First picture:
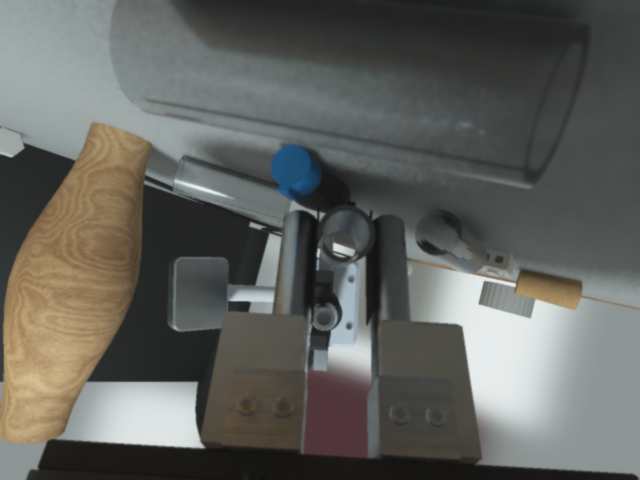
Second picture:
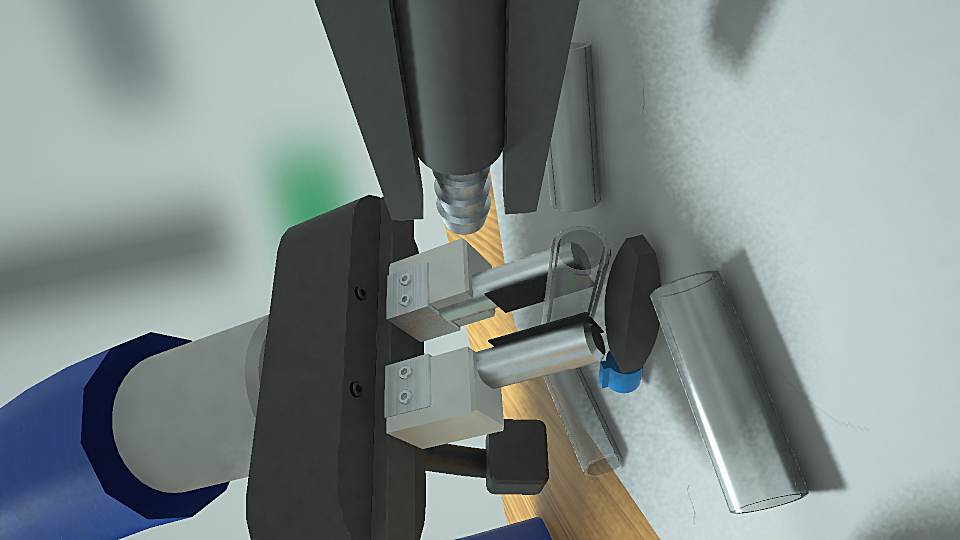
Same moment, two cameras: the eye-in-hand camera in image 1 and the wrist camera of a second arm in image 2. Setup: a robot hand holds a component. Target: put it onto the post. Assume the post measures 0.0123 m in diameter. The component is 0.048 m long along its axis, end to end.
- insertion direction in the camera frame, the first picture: [0.02, 0.09, 1.00]
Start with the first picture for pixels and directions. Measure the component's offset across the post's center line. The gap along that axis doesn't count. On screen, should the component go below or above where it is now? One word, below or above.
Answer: below
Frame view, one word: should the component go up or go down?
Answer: down
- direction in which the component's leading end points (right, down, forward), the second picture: [-0.02, -0.53, -0.85]
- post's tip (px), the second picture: (464, 218)
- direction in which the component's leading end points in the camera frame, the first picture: [0.01, 0.09, 1.00]
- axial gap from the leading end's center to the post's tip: 22.8 mm
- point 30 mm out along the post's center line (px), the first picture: (322, 326)
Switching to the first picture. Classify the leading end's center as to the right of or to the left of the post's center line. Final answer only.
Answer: right
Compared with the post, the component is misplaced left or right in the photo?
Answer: Right
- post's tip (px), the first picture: (323, 318)
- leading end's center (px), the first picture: (339, 247)
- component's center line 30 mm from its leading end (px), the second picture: (570, 304)
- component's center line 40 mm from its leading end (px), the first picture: (344, 236)
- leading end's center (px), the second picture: (581, 249)
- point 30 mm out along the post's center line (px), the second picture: (469, 285)
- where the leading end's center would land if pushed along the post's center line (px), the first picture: (338, 250)
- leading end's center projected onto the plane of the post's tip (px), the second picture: (591, 194)
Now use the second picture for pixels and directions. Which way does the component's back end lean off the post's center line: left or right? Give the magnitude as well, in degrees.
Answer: 0°
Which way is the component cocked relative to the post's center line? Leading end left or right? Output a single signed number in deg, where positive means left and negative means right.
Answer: 0
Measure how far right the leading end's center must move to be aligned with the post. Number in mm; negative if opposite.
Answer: -29.0
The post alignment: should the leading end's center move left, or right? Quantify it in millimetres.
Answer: left, 29.0 mm
